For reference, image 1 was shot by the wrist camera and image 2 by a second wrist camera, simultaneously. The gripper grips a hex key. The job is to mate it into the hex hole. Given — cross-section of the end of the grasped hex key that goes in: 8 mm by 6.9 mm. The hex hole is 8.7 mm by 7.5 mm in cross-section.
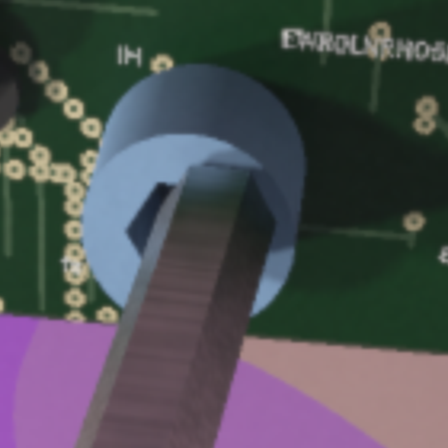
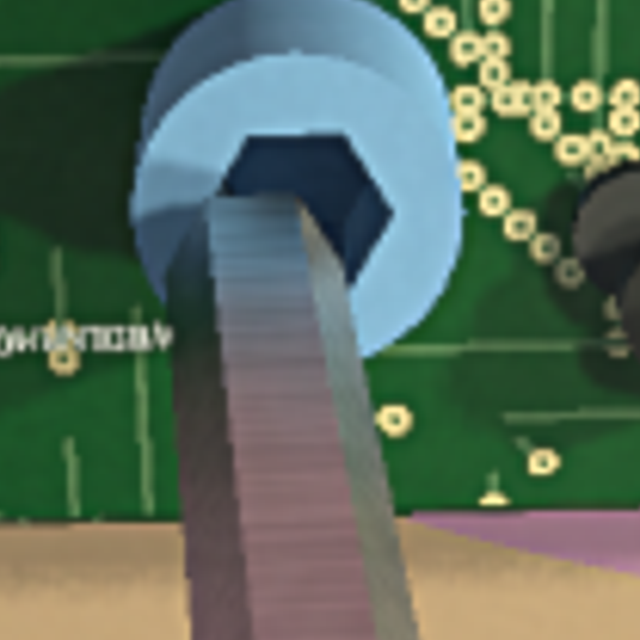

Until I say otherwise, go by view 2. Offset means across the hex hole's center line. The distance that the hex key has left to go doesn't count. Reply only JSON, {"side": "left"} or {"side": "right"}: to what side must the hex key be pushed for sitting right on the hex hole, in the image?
{"side": "right"}
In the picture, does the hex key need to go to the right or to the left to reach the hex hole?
It needs to go to the right.
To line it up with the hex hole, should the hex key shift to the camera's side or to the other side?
the camera's side
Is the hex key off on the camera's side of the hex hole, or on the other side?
the other side
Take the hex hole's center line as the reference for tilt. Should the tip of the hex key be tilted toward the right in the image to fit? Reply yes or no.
yes
